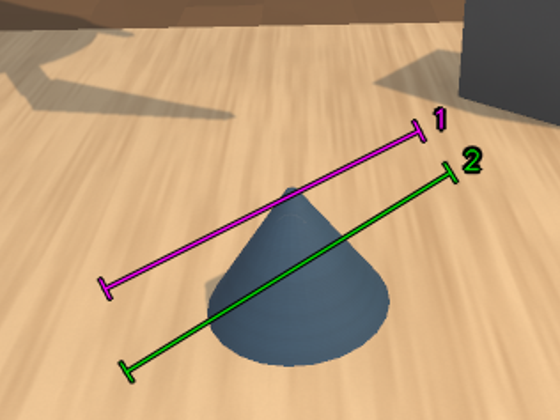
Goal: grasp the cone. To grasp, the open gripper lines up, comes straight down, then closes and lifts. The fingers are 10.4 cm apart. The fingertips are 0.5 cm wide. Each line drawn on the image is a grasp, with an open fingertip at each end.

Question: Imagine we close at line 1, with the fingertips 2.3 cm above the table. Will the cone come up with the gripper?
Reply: No.
